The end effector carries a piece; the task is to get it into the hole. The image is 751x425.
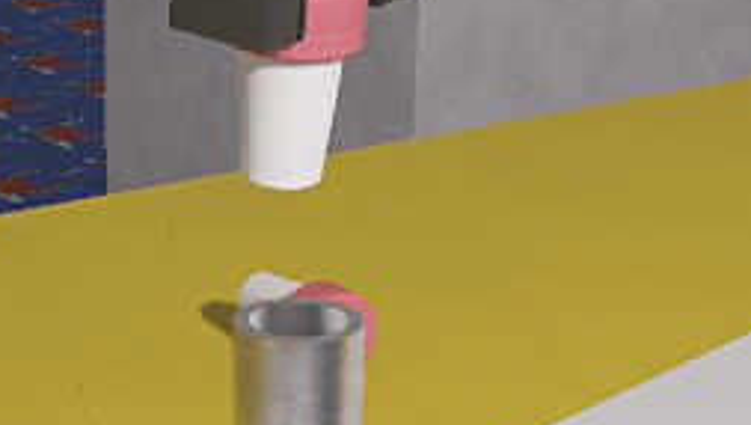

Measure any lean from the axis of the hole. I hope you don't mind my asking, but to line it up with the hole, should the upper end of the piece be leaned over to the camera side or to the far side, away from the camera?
Far side
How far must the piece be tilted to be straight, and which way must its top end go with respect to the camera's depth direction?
4 degrees, top end away from the camera
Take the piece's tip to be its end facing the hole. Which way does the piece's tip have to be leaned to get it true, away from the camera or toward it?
Toward
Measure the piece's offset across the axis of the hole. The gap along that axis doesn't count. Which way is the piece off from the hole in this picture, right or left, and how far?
Left, 4.2 mm
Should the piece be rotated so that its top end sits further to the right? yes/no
no
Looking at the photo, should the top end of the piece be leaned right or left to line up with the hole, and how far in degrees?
Left, 3°
